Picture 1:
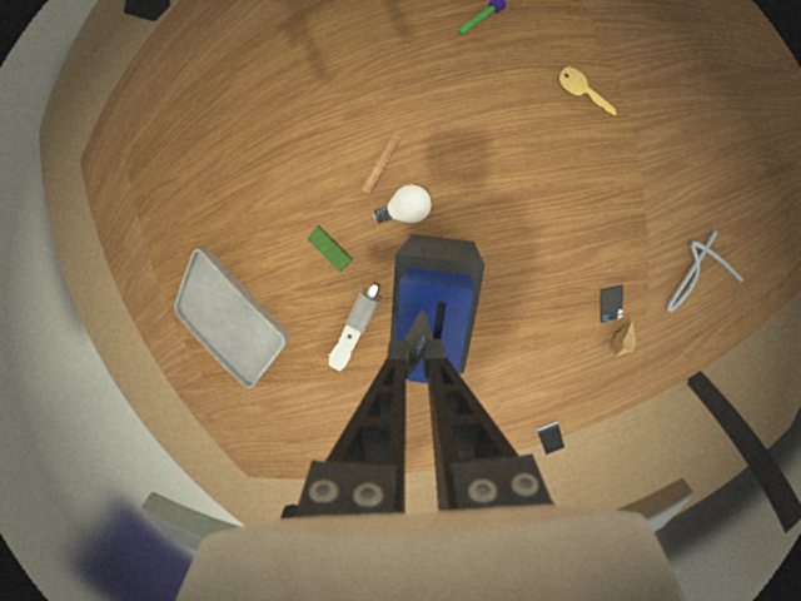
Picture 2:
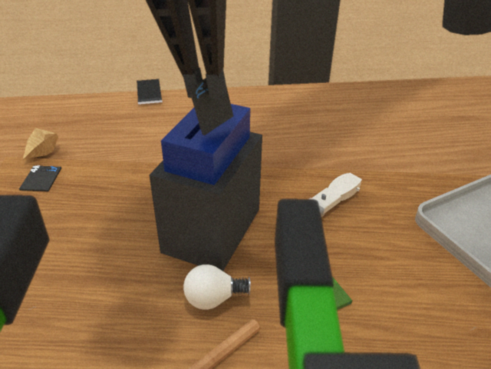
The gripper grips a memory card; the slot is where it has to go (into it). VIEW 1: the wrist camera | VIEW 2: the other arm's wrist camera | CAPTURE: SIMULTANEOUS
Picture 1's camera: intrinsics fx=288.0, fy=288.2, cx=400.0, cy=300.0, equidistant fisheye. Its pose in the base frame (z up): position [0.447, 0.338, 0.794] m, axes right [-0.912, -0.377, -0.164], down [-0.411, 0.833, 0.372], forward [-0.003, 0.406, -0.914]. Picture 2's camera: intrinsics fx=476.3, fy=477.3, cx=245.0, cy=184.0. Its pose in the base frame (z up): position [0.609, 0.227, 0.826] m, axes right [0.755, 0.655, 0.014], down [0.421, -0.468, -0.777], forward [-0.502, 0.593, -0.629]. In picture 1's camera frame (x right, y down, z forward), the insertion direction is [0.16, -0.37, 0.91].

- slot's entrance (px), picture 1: [438, 326]
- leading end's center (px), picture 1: [410, 331]
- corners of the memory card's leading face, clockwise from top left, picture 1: [421, 309], [425, 311], [400, 351], [397, 349]
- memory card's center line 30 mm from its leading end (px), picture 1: [414, 361]
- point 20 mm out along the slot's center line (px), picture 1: [436, 347]
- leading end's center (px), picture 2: [218, 125]
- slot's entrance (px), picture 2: [197, 128]
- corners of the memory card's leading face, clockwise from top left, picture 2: [202, 134], [231, 115], [233, 116], [204, 135]
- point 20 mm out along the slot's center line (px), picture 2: [195, 99]
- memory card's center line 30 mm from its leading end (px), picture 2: [206, 81]
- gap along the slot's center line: 4 mm
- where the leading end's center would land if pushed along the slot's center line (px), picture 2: [218, 130]
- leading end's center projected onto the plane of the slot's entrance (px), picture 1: [411, 327]

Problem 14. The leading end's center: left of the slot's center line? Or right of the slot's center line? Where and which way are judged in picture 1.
left

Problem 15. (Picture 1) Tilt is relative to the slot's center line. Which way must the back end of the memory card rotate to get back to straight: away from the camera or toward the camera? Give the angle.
Away from the camera, 6°

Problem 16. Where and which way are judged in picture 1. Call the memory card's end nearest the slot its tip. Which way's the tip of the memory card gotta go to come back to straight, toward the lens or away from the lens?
Toward

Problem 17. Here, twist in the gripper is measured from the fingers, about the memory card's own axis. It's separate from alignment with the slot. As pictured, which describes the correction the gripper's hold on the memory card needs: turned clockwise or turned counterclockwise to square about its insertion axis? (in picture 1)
It needs to be turned counterclockwise.

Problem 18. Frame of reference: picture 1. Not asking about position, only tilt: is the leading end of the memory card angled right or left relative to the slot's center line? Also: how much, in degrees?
left, 10°

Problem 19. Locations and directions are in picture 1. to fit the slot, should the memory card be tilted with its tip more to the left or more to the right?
right

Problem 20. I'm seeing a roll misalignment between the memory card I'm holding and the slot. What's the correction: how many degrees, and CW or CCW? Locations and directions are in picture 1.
24° CCW

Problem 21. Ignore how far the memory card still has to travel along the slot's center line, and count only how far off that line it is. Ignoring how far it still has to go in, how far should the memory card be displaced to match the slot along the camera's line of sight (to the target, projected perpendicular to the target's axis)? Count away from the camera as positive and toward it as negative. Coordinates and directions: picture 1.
-3 mm

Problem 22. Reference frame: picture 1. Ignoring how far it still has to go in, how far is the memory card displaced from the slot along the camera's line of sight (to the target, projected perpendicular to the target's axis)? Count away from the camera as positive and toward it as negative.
+3 mm

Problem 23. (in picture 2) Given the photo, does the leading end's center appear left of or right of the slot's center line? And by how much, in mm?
right, 13 mm

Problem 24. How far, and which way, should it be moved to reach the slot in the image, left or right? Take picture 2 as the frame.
13 mm left
